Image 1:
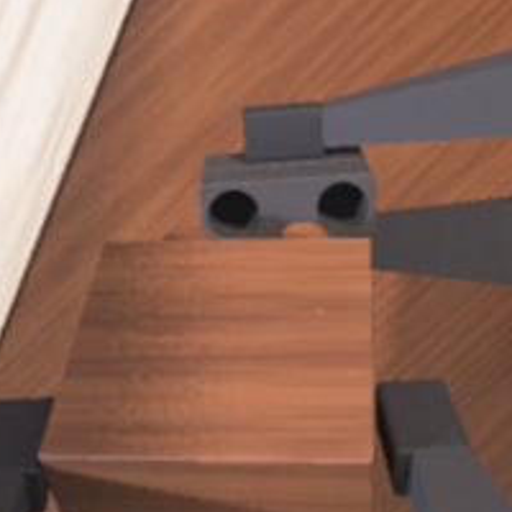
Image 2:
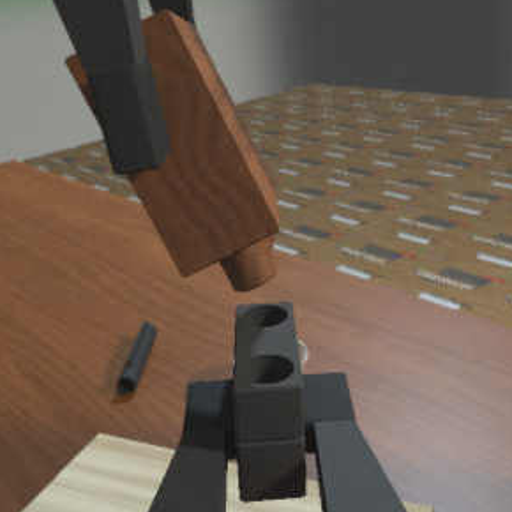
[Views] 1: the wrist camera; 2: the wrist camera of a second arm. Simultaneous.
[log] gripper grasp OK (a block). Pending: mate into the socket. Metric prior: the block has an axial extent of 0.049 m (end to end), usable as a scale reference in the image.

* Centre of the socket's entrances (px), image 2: [265, 340]

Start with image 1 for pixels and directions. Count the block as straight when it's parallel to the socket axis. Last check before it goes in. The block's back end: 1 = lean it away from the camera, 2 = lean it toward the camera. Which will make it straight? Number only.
2

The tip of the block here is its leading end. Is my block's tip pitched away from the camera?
No.
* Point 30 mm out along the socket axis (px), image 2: [259, 191]
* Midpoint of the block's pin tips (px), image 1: [246, 240]

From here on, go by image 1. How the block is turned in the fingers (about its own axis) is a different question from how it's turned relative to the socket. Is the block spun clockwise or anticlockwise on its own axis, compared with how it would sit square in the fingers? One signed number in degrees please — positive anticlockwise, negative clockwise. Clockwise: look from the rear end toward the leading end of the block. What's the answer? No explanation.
5.8
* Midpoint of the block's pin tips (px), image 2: [257, 265]
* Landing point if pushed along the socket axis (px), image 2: [260, 321]

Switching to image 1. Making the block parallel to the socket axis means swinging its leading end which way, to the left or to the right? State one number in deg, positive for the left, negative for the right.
6.3

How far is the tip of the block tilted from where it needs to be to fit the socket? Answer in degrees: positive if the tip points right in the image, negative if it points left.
+6.3°
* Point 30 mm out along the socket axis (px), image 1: [295, 269]
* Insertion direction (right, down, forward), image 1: [-0.01, -0.16, 0.99]

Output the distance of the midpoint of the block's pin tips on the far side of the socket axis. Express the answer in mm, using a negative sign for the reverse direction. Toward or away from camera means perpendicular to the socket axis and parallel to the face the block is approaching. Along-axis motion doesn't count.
1.1

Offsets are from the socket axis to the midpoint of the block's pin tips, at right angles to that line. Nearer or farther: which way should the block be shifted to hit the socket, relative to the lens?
Nearer
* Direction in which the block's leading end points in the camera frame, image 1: [0.08, -0.55, 0.83]

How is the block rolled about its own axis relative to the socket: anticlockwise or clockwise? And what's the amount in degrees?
0.7 degrees anticlockwise
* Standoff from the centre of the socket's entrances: 12.3 mm

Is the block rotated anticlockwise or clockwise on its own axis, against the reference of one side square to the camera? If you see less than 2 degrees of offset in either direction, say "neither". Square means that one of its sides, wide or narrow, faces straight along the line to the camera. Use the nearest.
Anticlockwise
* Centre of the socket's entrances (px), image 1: [288, 211]
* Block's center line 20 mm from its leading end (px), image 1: [234, 331]
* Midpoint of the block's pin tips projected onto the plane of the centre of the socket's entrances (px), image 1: [246, 218]

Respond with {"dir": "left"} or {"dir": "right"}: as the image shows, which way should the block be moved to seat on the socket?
{"dir": "right"}

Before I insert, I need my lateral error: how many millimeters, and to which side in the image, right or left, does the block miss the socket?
7.7 mm, left

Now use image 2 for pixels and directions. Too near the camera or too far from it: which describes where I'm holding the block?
Too far from it.
